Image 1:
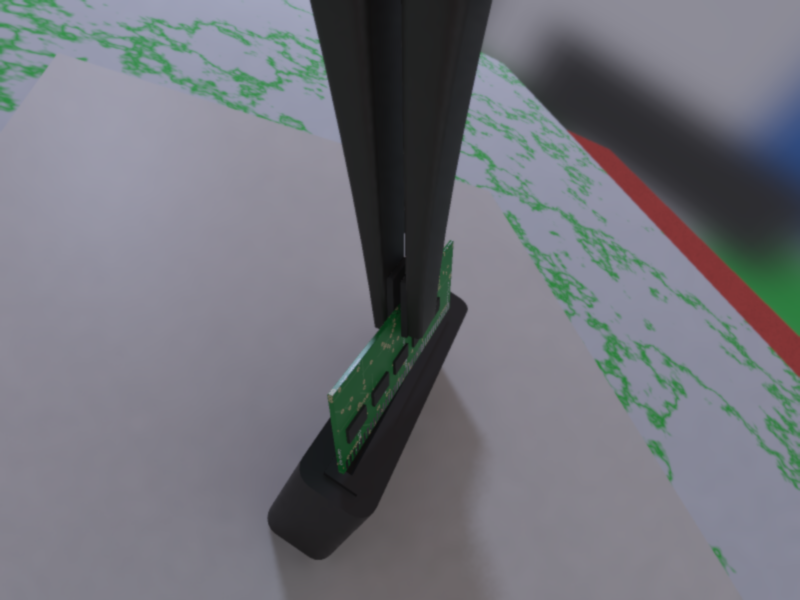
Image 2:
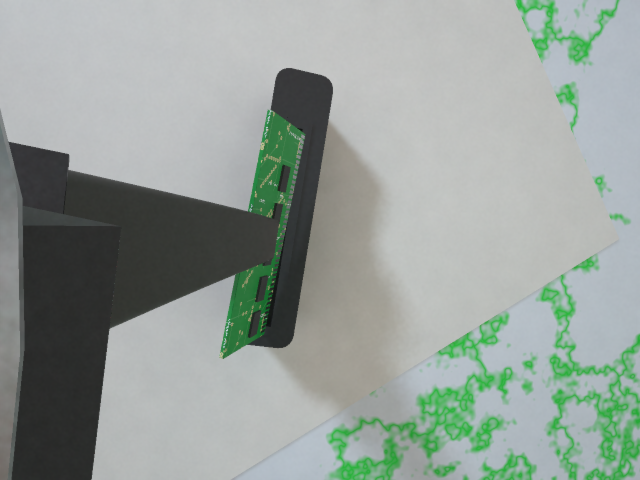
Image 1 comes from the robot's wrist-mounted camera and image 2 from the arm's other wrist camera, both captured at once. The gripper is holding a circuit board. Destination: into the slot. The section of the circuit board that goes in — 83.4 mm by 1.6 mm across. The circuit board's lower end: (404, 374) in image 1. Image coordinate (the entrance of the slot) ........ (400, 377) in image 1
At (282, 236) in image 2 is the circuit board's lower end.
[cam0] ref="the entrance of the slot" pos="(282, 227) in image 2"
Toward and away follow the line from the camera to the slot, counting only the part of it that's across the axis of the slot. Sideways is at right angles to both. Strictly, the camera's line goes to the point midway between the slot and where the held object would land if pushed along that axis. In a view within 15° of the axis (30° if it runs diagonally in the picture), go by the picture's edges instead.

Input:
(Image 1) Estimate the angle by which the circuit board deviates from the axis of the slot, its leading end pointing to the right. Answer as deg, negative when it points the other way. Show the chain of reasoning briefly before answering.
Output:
Leading end at (404, 374)
10 mm back along its center line: (404, 352)
If it were straight, that would be at (418, 357)
The difference has a component of 13.1 px to the left
At about 3.05 px/mm, that's 13.1 / 3.05 = 4.3 mm
Its back end leans asin(4.3 / 10) = 25° that way, so its leading end points to the right
=> +25

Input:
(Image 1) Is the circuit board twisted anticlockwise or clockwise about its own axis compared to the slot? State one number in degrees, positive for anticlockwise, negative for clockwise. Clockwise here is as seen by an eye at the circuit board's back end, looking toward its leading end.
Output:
-3

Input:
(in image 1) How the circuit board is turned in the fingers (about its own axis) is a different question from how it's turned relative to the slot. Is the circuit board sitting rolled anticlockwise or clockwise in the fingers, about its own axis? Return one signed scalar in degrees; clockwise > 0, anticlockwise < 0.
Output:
+3

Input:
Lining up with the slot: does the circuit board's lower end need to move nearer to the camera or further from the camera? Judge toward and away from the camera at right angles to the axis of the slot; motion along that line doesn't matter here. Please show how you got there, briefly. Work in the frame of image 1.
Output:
Leading end at (404, 374), slot at (400, 377)
Gap along the axis ≈ 6.2 mm
Pushed straight in, it lands at (397, 384)
Its miss has a component of 7.5 px nearer to the camera
Scale that way ≈ 2.04 px/mm
Offset = 7.5 / 2.04 = 3.7 mm
=> Further
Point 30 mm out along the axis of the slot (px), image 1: (441, 324)
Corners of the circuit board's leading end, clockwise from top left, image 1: (443, 310), (447, 311), (347, 469), (342, 466)
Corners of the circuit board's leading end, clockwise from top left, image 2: (300, 138), (304, 139), (265, 329), (261, 328)
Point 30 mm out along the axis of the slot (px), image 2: (287, 227)
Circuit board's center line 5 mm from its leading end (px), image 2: (277, 236)
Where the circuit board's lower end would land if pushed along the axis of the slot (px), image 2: (281, 236)
